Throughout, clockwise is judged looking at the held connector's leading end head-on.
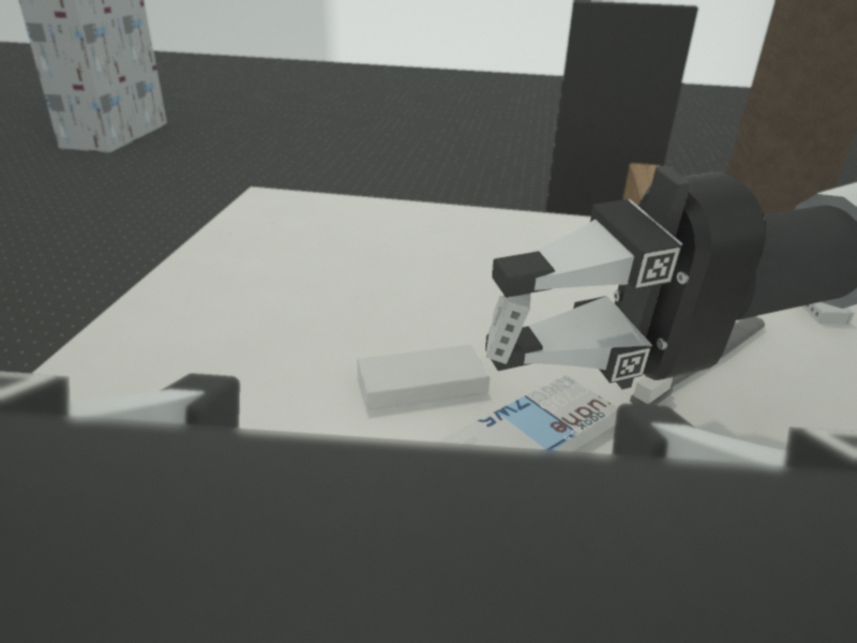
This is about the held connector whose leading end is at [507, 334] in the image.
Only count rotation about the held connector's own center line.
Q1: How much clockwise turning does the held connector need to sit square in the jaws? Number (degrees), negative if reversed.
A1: -14
